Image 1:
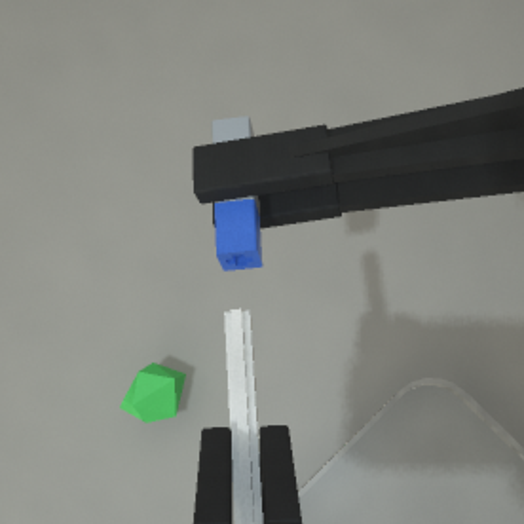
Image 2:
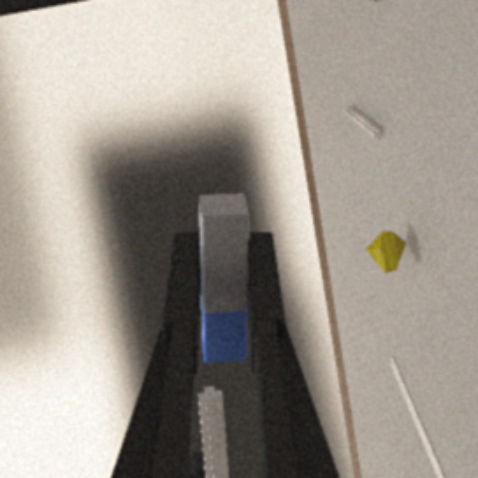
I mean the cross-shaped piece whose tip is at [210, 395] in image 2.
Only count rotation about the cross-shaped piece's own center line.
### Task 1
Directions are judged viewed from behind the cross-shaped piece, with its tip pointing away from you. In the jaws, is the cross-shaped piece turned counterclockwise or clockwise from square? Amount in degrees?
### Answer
counterclockwise, 6 deg
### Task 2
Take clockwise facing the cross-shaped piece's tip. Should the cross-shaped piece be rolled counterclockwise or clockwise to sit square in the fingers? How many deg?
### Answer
counterclockwise, 6 deg
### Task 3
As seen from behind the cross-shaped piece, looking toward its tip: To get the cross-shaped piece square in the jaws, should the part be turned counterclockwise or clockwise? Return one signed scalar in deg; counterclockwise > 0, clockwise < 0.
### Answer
-6
